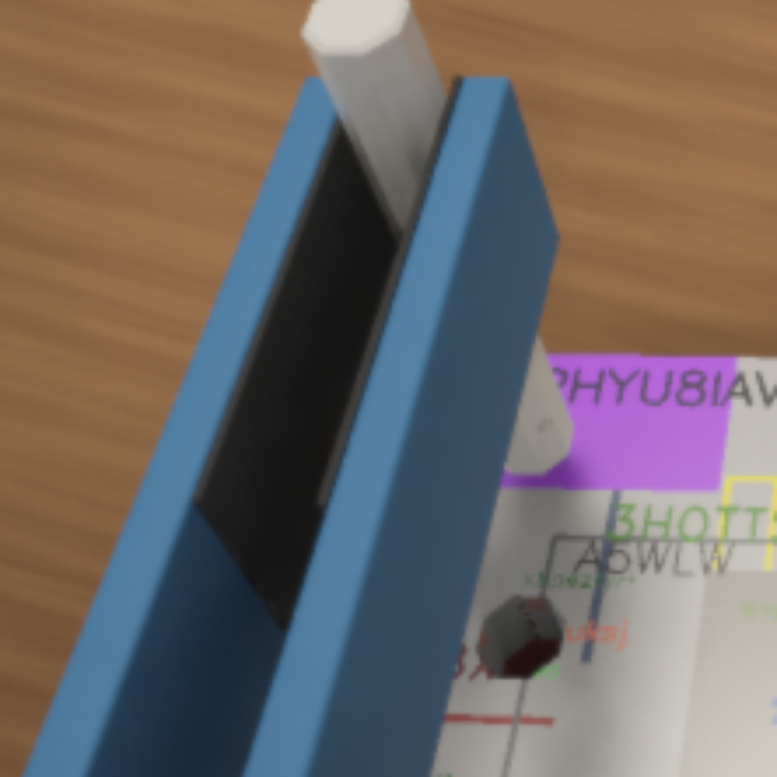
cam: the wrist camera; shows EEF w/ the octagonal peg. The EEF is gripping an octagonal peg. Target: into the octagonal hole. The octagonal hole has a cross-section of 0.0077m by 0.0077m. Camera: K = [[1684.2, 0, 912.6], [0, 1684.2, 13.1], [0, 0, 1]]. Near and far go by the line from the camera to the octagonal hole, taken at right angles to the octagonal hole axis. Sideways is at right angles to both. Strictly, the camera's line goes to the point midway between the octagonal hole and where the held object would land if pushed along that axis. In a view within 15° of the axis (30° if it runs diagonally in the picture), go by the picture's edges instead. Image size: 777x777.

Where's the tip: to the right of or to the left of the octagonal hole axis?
right
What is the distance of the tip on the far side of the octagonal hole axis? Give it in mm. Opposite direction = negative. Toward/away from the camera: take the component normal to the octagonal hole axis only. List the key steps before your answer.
Tip at (535, 442), octagonal hole at (521, 636)
Gap along the axis ≈ 4.8 mm
Pushed straight in, it lands at (545, 468)
Its miss has a component of 140.0 px further from the camera
Scale that way ≈ 9.31 px/mm
Offset = 140.0 / 9.31 = 15.0 mm
Answer: 15.0
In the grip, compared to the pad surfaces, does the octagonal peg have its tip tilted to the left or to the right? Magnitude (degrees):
right, 1°
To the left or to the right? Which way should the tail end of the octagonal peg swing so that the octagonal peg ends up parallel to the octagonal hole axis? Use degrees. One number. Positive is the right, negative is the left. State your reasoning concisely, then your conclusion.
Tip at (535, 442)
50 mm back along its center line: (387, 92)
If it were straight, that would be at (400, 92)
The difference has a component of 12.3 px to the left
At about 13.99 px/mm, that's 12.3 / 13.99 = 0.9 mm
Its tail end leans asin(0.9 / 50) = 1° that way, so its tip points to the right
Answer: 1
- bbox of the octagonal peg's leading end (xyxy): [501, 414, 569, 472]
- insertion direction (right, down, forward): [0.04, 0.70, 0.71]
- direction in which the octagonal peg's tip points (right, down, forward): [0.06, 0.70, 0.71]
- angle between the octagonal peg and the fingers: 90°
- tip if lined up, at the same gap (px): (510, 612)
